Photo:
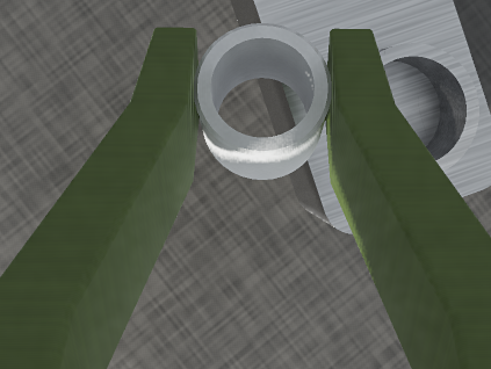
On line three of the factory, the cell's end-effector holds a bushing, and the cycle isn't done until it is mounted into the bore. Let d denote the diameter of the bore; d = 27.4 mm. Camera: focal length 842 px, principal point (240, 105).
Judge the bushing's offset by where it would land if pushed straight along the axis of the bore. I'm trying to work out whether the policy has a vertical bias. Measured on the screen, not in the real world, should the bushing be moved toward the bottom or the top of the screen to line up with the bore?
Top

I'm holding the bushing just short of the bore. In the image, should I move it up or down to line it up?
up

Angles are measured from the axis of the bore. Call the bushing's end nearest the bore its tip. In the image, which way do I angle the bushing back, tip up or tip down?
Tip up

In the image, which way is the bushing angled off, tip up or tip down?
Tip down

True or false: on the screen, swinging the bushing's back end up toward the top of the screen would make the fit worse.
True

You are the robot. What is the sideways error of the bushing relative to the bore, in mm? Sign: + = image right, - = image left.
-40.6 mm

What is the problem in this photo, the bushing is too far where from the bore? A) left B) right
A

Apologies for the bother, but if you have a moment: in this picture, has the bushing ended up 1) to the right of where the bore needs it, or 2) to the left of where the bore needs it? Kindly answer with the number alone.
2

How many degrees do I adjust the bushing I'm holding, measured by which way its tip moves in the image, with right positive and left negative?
-7°

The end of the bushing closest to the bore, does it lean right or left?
It leans right.

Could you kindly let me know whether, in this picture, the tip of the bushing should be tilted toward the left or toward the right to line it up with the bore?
The tip should be tilted toward the left.
